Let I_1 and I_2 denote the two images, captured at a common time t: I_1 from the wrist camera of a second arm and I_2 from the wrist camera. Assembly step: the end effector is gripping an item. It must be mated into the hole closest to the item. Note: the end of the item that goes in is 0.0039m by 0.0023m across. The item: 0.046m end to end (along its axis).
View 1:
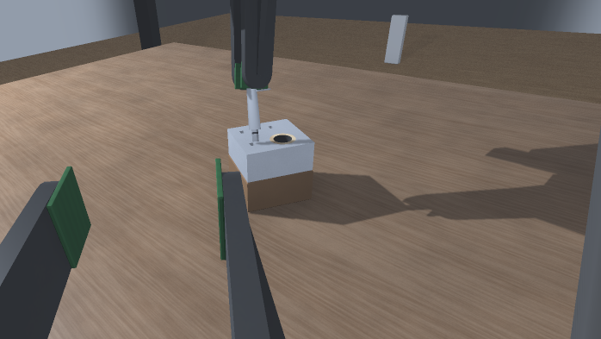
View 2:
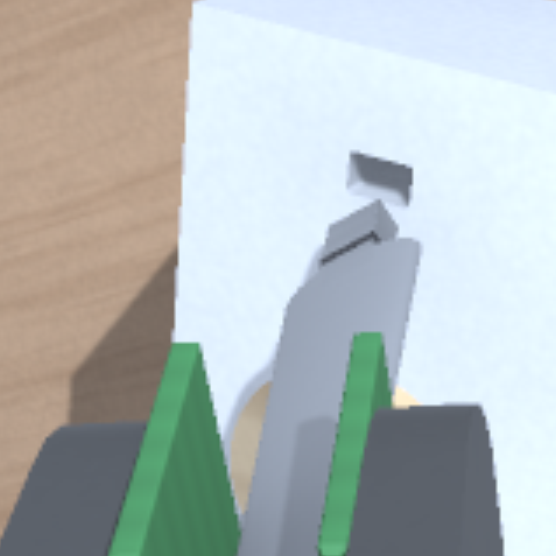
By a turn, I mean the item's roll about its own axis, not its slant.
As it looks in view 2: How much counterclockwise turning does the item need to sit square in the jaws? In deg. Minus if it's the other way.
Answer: -26
